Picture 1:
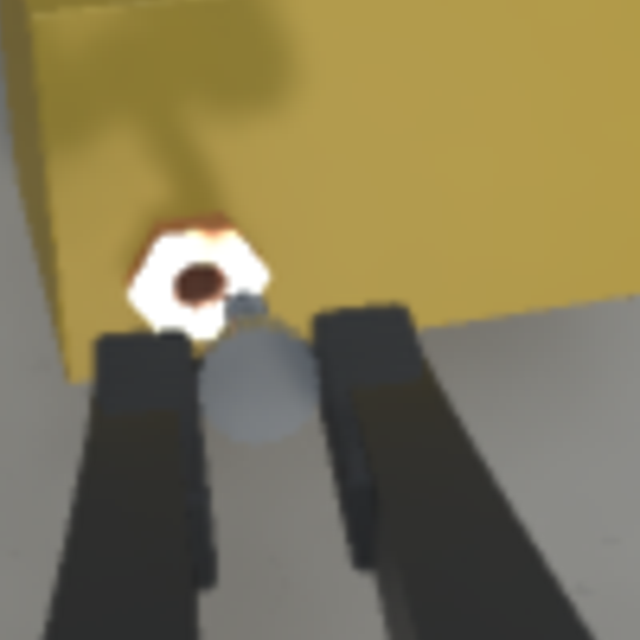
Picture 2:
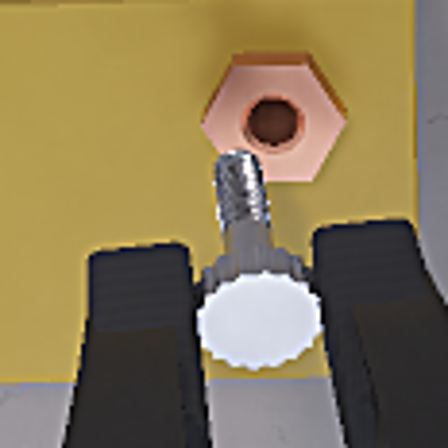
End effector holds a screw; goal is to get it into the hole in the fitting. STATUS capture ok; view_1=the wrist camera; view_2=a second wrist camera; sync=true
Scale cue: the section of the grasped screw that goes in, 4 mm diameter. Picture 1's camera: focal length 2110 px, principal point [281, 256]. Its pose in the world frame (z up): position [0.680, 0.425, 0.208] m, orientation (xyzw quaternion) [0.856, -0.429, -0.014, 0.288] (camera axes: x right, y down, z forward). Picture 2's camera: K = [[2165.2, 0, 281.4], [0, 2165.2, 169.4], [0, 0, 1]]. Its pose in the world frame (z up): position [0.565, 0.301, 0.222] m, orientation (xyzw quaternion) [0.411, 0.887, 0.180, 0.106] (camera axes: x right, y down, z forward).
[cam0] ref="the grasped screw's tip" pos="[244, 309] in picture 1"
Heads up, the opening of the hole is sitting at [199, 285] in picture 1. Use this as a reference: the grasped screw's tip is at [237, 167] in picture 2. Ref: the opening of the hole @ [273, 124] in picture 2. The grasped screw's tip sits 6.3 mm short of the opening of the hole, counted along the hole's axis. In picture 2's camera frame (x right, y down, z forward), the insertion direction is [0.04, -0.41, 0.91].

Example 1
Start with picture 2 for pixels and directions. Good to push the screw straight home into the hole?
Not yet. Tilt the screw's rear end 10 degrees to the left and 13 degrees toward the viewer, pivoting on its leading end. Move the screw 2.5 mm to the right and 1.5 mm toward the viewer. Then push it straight in.
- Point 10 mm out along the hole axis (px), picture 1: [222, 348]
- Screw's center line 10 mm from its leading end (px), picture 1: [251, 348]
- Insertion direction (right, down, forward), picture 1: [-0.22, -0.51, 0.83]
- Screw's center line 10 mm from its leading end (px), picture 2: [248, 246]
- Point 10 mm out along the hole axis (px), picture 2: [267, 173]
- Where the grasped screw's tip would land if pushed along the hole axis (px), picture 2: [241, 136]
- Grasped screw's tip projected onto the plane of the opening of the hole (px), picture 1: [229, 271]
